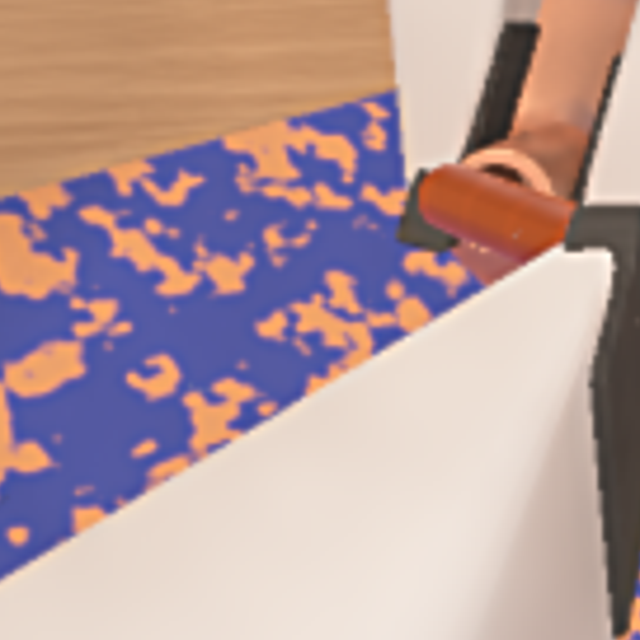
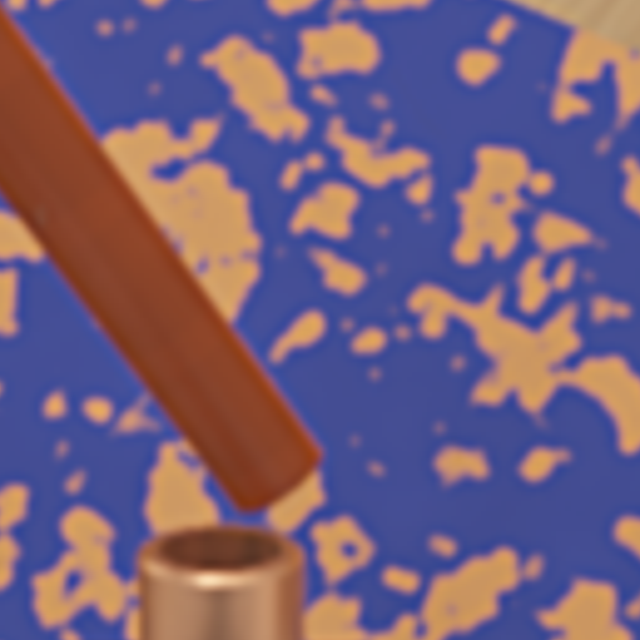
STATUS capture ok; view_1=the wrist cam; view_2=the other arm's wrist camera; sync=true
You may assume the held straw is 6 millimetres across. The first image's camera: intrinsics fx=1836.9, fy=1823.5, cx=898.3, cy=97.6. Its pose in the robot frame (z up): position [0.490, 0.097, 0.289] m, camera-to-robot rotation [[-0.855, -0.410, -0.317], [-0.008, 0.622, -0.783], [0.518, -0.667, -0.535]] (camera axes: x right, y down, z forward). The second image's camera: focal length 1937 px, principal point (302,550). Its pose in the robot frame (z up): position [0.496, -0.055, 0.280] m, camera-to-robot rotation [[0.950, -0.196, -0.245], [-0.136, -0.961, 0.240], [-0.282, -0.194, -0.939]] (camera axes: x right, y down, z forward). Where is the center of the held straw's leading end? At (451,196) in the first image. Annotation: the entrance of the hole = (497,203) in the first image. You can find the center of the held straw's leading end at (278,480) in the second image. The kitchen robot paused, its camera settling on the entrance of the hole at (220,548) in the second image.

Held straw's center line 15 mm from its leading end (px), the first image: (521,224)
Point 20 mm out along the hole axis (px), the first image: (447,233)
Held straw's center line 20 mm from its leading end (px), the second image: (72,198)
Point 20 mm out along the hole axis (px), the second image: (217,206)
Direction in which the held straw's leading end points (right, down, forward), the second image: [0.55, 0.74, 0.39]
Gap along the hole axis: 4 mm
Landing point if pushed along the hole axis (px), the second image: (278,550)
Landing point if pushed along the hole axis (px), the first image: (461,190)

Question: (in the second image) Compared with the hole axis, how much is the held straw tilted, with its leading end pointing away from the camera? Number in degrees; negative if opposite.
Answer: 7

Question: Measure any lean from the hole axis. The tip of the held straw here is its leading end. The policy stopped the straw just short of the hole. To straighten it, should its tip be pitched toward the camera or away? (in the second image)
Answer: Its tip should be pitched toward the camera.

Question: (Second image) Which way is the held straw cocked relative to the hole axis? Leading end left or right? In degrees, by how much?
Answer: Right, 34°

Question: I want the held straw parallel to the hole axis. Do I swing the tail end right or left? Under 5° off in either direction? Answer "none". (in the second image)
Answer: Right

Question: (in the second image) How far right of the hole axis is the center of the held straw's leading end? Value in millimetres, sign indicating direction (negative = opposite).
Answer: 3

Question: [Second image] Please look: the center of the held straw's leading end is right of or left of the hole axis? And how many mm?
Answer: Right, 3 mm

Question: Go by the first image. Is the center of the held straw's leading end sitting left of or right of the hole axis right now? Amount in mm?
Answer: Left, 3 mm

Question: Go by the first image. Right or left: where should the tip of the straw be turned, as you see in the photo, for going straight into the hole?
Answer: right

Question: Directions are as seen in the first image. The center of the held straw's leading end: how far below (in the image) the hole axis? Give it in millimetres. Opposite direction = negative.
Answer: -1

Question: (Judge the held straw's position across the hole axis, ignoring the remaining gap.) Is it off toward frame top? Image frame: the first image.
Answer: Yes

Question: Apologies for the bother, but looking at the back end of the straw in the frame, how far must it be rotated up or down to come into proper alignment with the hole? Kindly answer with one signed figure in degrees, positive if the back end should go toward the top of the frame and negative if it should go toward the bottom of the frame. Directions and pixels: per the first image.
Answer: +3°

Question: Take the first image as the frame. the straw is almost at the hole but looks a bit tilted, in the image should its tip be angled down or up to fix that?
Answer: its tip should be angled down.
